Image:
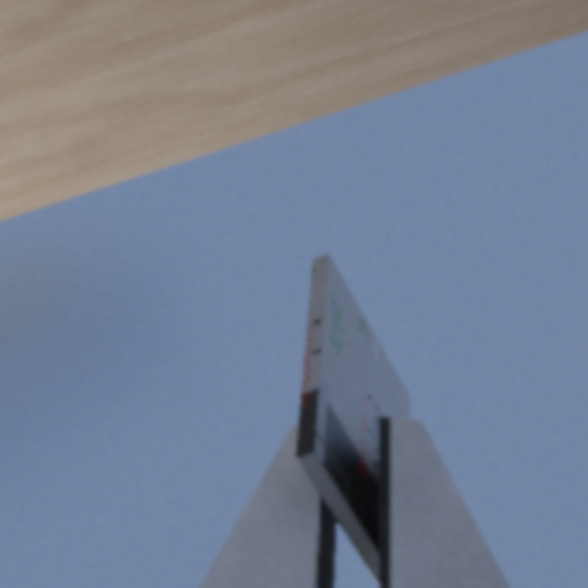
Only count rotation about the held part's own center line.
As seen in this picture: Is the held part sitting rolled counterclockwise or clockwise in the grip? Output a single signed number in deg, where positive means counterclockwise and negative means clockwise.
22
